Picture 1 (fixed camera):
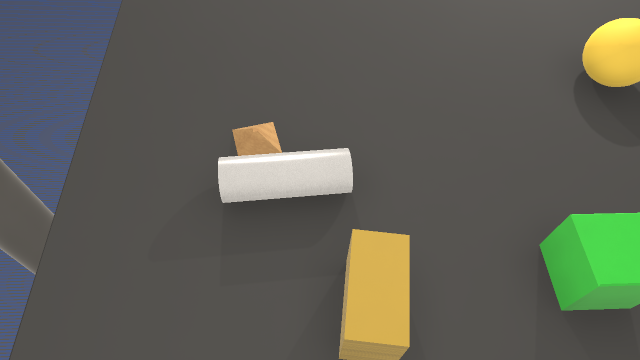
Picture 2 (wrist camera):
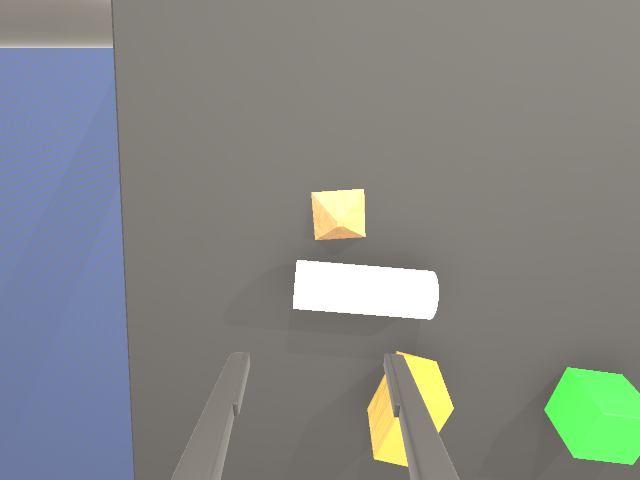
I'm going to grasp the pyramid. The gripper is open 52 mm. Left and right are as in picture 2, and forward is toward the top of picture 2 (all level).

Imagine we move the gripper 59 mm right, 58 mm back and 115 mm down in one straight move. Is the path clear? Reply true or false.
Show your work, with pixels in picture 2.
Path of the gripper's tip: (316, 358) to (402, 310)
Height above the table: 169 mm to 53 mm
Nothing is in the way.
Answer: true

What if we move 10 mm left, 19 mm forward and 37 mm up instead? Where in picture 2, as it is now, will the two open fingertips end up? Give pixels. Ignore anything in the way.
(191, 395) and (372, 396)

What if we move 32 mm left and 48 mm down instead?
(199, 291) and (304, 292)
